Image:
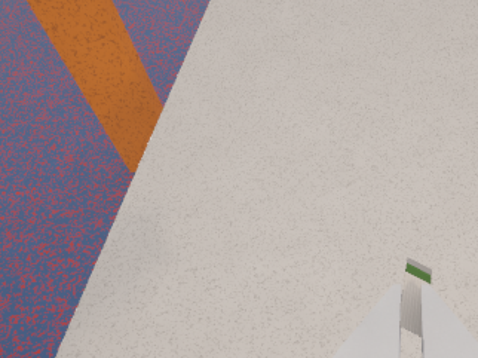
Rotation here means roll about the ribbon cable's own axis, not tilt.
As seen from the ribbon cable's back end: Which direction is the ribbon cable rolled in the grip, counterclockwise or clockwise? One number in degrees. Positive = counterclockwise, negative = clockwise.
-30

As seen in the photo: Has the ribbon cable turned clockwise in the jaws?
yes

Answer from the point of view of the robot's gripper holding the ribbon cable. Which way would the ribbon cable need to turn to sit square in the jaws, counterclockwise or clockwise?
counterclockwise
